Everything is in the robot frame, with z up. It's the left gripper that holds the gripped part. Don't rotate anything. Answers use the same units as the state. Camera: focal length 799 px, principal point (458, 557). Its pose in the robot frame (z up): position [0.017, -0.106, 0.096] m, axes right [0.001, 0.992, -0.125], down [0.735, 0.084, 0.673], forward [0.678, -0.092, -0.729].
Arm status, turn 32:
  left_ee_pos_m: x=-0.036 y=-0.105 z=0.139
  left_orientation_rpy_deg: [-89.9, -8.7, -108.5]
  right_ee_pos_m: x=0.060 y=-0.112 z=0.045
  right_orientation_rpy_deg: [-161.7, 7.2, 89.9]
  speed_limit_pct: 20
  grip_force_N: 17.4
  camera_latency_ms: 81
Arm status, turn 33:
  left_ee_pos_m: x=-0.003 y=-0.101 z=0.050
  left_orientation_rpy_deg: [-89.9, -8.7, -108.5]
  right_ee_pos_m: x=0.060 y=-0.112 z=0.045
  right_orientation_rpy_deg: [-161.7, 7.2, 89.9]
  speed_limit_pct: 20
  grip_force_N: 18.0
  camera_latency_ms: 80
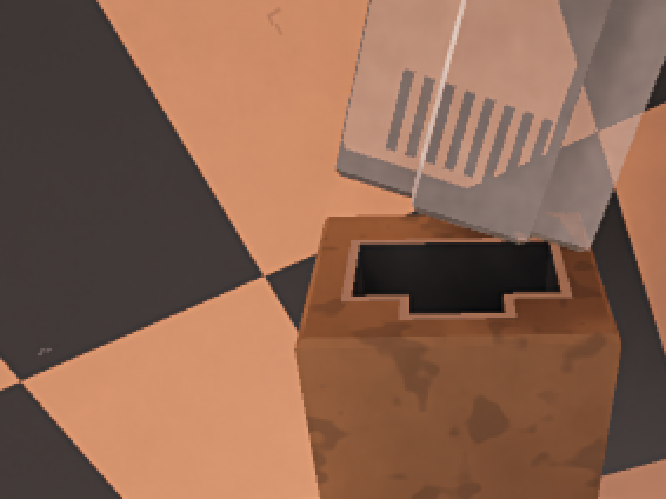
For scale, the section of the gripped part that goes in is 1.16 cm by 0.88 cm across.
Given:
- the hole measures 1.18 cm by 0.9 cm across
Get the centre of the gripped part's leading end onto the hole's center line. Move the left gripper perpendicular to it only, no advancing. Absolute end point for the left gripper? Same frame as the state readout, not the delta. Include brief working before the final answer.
Now at x=-0.003 y=-0.101 z=0.050
Move by x=0.000 y=-0.001 z=-0.007
x: -0.003 + 0.000 = -0.003
y: -0.101 - 0.001 = -0.102
z: 0.050 - 0.007 = 0.043
Final answer: x=-0.003 y=-0.102 z=0.043

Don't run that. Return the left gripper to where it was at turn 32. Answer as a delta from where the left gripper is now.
x=-0.033 y=-0.004 z=0.089
